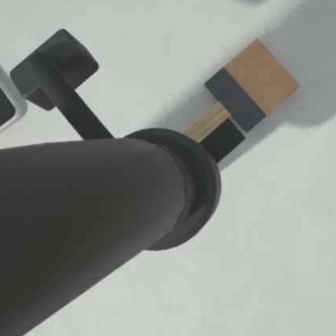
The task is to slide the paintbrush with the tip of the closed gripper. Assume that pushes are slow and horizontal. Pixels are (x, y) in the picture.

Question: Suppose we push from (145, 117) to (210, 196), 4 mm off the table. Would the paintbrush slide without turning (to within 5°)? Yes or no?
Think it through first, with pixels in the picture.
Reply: In the picture, it goes mostly down.
The center of mass is at (229, 105).
The push's line passes left of the center of mass.
Pushing down, left of the center of mass, turns it counterclockwise.
Answer: No
